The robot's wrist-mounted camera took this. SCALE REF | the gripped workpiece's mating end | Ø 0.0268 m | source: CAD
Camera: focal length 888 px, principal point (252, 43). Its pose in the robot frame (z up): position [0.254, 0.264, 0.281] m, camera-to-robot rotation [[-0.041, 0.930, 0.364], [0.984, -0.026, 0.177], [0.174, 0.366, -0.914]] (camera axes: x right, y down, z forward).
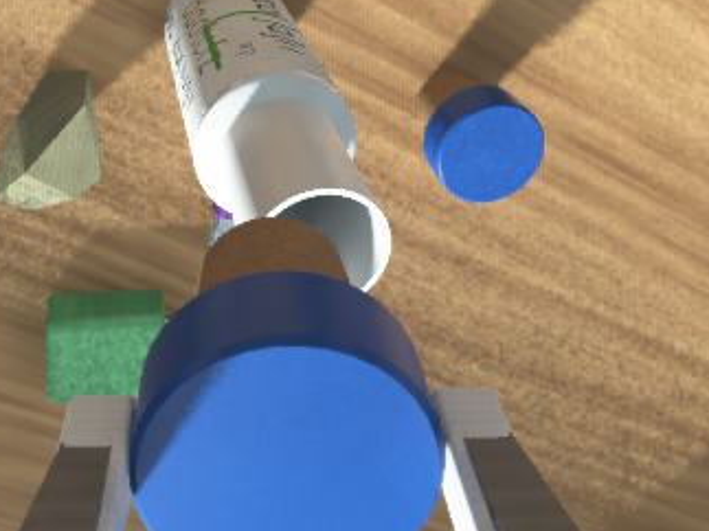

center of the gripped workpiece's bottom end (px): (271, 282)
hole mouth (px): (320, 252)
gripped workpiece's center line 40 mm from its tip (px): (287, 467)
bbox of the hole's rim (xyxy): [254, 194, 384, 308]
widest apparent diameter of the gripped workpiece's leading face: 147 px
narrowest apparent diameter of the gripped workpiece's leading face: 128 px
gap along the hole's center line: 30.5 mm
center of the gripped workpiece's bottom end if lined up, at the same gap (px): (363, 355)
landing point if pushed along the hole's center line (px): (241, 186)
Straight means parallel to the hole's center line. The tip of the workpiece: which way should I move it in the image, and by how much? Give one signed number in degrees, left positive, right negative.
6.6°
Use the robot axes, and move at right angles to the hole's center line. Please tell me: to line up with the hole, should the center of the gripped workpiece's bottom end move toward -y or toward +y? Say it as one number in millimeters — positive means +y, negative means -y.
16.9
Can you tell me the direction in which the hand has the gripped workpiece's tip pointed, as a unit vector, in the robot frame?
[0.08, 0.15, -0.99]
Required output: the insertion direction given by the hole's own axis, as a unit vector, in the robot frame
[0.00, 0.00, -1.00]
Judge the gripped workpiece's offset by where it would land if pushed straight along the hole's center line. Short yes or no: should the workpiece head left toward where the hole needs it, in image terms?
No
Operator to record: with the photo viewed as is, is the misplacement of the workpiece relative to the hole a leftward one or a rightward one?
Leftward
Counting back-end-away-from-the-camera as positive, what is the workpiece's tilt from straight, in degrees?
-7.3 degrees
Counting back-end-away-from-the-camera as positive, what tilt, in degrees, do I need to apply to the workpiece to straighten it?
7.3 degrees
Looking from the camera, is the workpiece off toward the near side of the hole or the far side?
Near side
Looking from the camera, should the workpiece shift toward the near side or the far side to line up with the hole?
Far side
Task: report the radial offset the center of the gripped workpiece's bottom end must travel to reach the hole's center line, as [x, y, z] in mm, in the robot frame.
[16.6, 16.9, 0.0]
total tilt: 9.9 deg
